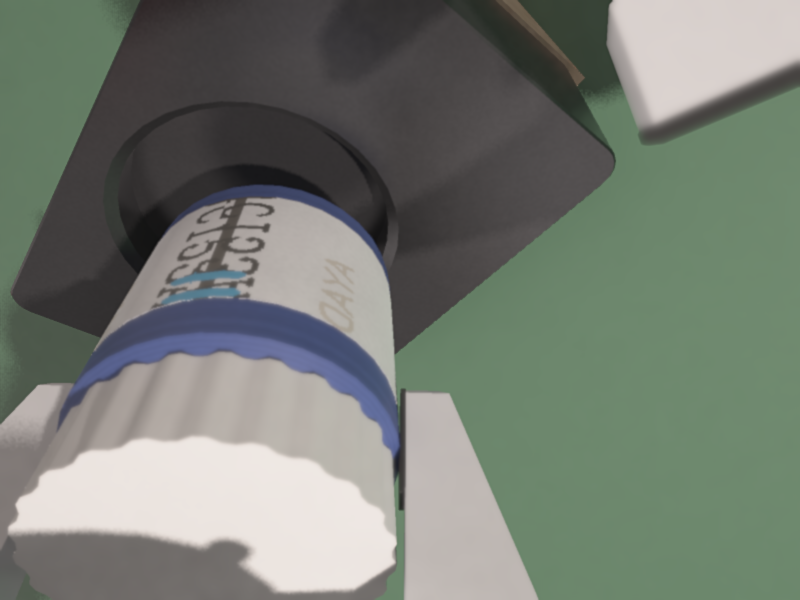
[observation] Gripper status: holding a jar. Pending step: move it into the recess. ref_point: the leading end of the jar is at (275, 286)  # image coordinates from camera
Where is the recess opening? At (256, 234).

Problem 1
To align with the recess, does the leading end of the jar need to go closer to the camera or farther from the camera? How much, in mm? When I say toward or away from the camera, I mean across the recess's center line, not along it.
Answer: 2.0 mm closer

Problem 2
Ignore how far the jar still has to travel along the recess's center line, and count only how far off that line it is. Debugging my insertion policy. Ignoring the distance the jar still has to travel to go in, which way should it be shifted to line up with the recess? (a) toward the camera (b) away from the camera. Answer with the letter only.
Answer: a

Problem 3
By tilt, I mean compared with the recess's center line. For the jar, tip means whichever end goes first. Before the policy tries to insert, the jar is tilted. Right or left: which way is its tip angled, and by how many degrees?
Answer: Right, 2.5 degrees

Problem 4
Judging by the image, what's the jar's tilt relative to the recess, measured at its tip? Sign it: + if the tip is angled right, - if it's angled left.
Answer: 2.5°

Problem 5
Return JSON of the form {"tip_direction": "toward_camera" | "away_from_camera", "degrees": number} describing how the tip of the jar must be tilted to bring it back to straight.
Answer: {"tip_direction": "toward_camera", "degrees": 11.0}

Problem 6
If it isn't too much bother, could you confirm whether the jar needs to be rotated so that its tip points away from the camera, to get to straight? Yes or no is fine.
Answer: No
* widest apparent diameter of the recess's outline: 277 px
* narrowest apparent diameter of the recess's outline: 204 px
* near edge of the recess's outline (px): (275, 118)
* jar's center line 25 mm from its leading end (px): (255, 375)
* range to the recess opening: 12.0 cm
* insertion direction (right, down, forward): [-0.04, -0.72, 0.70]
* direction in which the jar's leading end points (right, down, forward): [-0.05, -0.57, 0.82]
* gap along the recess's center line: 11.5 mm
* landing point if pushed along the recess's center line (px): (281, 247)
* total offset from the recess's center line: 5.7 mm
